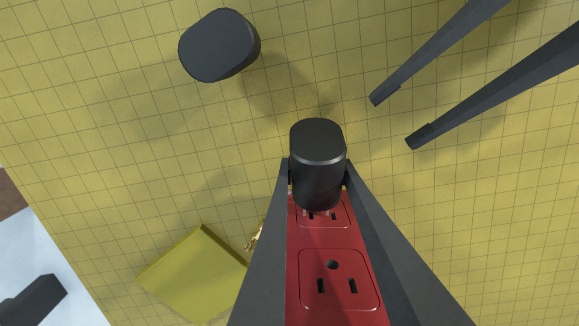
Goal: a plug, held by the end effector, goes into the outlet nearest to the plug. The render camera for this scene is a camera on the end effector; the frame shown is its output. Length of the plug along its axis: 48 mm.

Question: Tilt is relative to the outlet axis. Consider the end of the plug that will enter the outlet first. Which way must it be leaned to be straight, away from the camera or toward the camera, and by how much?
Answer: Toward the camera, 18.6°
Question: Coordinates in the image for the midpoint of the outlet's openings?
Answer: (321, 210)
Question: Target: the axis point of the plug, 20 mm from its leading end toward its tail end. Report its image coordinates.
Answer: (315, 180)
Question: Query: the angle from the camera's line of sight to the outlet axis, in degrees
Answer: 57.5
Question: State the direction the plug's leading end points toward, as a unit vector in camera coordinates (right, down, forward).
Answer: [0.05, 0.76, 0.65]
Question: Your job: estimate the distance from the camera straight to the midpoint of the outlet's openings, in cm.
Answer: 15.3 cm
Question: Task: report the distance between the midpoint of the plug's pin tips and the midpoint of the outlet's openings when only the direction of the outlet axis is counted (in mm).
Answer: 4
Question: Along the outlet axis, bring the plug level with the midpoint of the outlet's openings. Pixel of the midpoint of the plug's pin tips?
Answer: (314, 210)
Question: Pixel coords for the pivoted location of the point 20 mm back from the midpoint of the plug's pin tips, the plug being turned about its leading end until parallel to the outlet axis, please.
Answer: (316, 173)
